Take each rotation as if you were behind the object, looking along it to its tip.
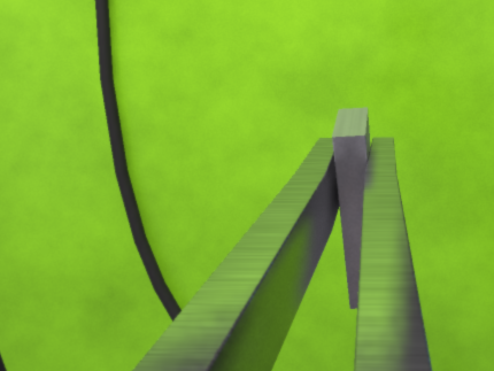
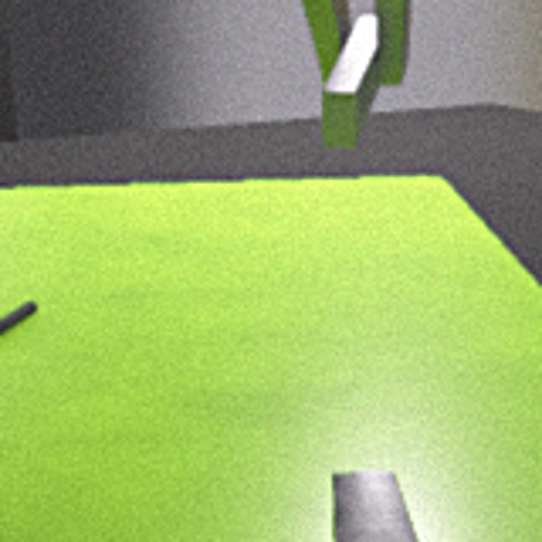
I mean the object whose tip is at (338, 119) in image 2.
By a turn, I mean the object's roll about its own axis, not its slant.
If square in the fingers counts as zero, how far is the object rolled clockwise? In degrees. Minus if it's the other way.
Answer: -5.5
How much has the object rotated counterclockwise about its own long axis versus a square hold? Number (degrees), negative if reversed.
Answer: 5.5
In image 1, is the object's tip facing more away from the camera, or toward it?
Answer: away
